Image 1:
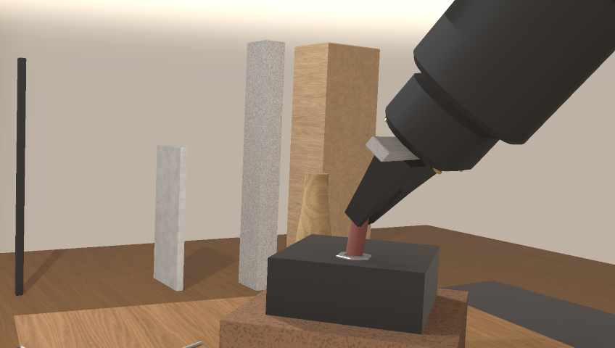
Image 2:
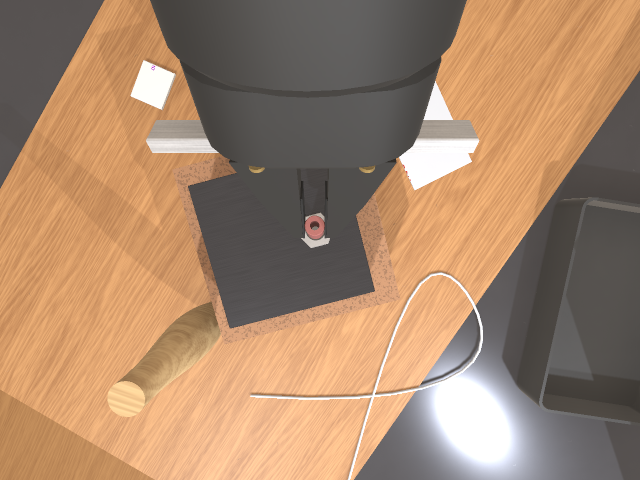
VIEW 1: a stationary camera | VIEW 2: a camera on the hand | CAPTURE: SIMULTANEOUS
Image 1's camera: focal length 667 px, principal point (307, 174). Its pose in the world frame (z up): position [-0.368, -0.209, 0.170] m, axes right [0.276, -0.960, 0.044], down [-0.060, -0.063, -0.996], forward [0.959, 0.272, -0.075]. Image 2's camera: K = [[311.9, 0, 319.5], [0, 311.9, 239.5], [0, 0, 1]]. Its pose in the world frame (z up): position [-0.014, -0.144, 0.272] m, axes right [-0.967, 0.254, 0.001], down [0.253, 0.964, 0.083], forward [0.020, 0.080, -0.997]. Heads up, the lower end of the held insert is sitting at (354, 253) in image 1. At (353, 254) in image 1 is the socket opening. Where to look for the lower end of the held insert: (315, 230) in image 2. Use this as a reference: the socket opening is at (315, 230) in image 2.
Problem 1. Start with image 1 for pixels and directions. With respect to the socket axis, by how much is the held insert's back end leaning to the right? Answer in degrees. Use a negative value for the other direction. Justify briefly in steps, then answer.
Tip at (354, 253)
10 mm back along its center line: (357, 236)
If it were straight, that would be at (355, 235)
The difference has a component of 2.2 px to the right
At about 1.82 px/mm, that's 2.2 / 1.82 = 1.2 mm
Its back end leans asin(1.2 / 10) = 7° that way, so its tip points to the left
Answer: 7
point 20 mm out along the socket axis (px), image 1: (355, 219)
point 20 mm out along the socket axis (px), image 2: (315, 232)
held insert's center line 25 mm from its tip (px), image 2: (314, 226)
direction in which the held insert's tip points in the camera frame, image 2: [0.00, 0.05, 1.00]
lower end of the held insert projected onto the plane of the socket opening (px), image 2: (315, 230)
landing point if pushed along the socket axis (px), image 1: (354, 254)
